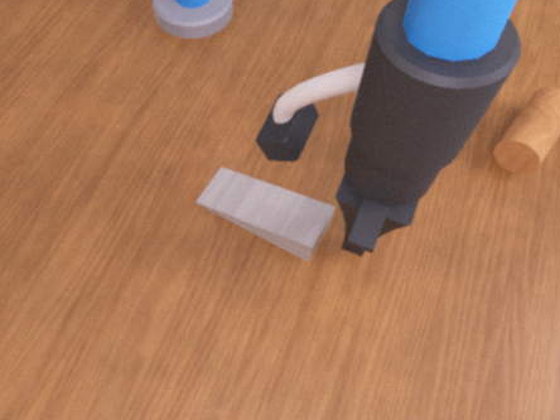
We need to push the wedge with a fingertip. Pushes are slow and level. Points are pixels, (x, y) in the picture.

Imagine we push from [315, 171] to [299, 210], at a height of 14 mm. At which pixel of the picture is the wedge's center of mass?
[278, 215]

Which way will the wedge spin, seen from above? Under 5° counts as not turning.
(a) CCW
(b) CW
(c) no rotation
b
